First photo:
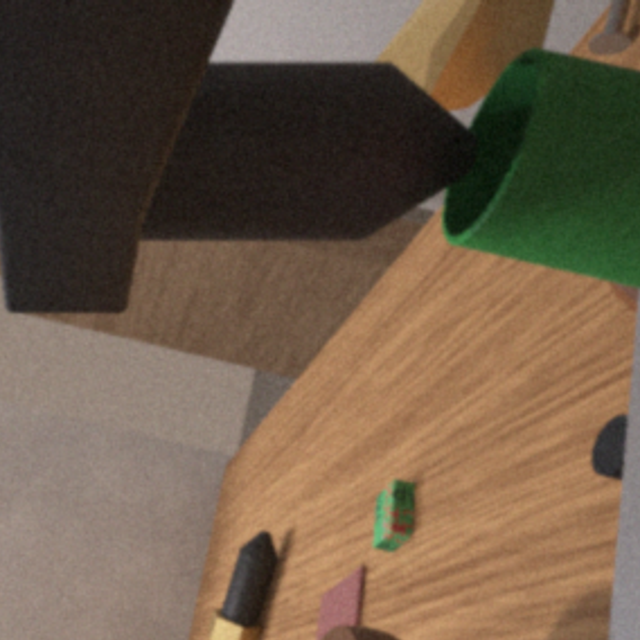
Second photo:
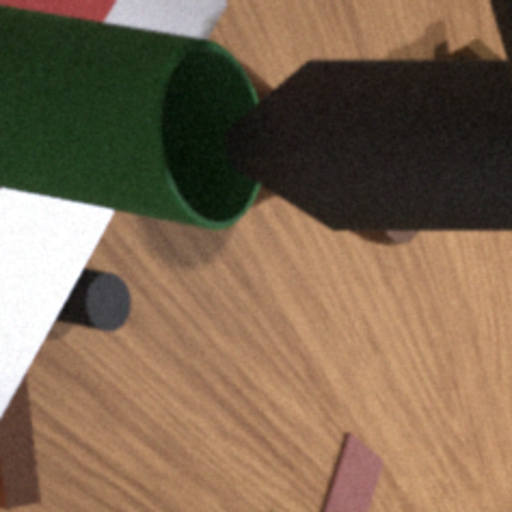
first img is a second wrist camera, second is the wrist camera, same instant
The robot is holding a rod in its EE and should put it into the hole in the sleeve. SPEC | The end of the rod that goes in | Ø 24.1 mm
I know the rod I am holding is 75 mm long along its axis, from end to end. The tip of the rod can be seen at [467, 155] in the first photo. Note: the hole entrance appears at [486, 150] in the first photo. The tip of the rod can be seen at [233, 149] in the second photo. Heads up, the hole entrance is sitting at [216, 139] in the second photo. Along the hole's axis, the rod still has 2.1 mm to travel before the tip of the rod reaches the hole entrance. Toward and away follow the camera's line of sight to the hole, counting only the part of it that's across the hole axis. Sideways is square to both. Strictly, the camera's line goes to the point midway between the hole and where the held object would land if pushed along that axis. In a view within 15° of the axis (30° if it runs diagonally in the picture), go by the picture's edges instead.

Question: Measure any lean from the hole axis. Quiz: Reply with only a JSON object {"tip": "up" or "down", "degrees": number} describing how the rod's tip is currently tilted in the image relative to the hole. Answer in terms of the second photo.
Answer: {"tip": "down", "degrees": 9.6}

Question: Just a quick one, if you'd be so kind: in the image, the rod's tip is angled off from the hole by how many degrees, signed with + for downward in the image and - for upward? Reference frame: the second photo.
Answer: +9.6°

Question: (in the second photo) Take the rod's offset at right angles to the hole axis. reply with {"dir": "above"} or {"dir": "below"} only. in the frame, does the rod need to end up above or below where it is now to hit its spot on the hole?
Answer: {"dir": "above"}

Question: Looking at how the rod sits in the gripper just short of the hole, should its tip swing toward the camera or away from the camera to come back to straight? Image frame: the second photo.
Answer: Its tip should swing 10.1° away from the camera.

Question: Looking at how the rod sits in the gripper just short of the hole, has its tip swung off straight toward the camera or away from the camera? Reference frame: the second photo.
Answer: Its tip has swung 10.1° toward the camera.

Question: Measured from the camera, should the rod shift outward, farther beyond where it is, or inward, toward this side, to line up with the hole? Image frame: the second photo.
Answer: Inward

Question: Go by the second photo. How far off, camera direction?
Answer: 1 mm too far from the camera.
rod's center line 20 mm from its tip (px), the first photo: [334, 155]
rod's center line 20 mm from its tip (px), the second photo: [361, 149]
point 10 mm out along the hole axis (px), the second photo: [276, 150]
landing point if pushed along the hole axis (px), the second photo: [221, 146]
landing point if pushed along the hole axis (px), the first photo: [480, 158]
